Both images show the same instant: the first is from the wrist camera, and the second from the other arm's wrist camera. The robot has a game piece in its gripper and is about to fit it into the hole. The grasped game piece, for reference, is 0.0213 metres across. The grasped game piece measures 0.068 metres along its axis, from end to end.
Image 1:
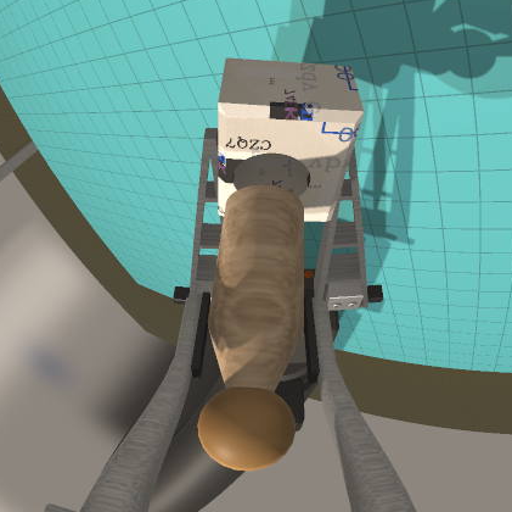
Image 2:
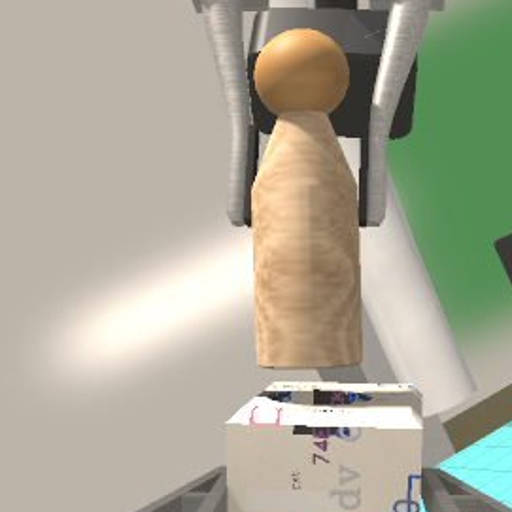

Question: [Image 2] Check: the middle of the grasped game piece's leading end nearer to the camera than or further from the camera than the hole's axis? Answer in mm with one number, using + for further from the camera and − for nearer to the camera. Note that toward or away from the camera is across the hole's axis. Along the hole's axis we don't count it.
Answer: -4

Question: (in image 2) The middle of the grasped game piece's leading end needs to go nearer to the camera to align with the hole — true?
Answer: No

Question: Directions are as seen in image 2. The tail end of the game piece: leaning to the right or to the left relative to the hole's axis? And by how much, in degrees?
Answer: 2° left

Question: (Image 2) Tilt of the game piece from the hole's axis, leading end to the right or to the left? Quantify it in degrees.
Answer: 2° right
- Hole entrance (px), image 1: (271, 180)
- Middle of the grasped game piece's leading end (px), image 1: (264, 208)
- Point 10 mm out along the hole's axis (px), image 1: (271, 208)
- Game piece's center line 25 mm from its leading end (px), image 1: (258, 290)
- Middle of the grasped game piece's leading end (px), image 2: (310, 364)
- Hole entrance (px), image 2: (319, 396)
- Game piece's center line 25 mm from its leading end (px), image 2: (306, 239)
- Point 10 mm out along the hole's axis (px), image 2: (320, 348)
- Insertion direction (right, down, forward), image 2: [-0.01, 0.99, 0.13]
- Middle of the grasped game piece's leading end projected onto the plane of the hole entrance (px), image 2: (309, 399)
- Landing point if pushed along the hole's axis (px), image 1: (265, 188)

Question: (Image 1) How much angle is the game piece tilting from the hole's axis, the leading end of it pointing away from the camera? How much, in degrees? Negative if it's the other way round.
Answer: 0

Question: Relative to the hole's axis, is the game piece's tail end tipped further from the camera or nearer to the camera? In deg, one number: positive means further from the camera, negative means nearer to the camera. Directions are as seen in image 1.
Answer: 0
